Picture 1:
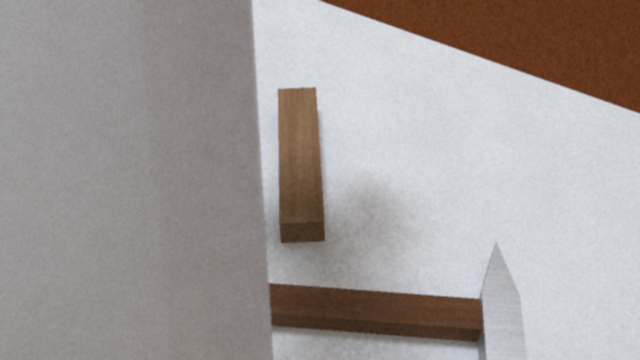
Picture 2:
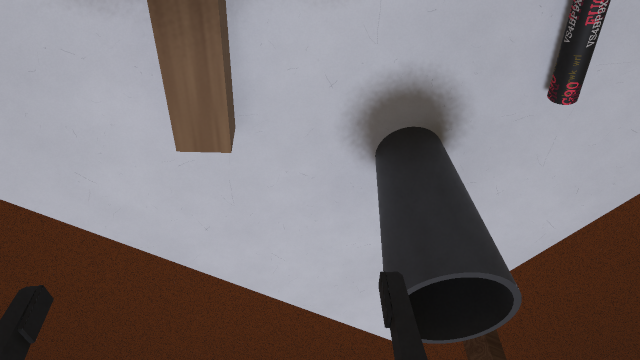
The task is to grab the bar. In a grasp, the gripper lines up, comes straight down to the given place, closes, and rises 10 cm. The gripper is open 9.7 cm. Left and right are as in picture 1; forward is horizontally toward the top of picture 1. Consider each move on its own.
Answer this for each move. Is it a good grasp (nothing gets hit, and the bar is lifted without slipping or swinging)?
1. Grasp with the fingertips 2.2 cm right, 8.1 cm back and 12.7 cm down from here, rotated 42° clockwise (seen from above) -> No
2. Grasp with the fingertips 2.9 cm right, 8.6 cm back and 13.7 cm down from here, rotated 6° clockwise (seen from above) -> No
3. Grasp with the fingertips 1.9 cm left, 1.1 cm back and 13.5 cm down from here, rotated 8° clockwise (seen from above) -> No
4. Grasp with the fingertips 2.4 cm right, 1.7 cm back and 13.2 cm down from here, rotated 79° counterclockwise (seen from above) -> No
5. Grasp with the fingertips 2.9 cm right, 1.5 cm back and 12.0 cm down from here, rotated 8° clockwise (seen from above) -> No
